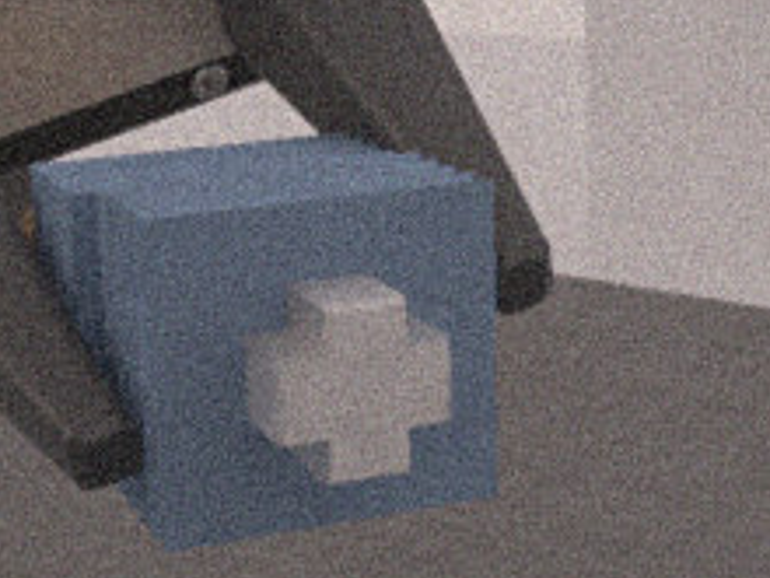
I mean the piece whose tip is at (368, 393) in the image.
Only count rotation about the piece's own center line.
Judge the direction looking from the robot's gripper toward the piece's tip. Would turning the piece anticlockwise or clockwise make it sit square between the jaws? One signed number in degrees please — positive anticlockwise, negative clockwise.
-15
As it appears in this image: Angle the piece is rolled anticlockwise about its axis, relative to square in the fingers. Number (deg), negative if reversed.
-15
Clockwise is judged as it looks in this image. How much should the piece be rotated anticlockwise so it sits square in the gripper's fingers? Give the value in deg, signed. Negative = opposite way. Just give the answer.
15
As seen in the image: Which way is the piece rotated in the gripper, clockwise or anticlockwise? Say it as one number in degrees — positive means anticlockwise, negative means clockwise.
-15
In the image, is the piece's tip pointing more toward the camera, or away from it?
toward
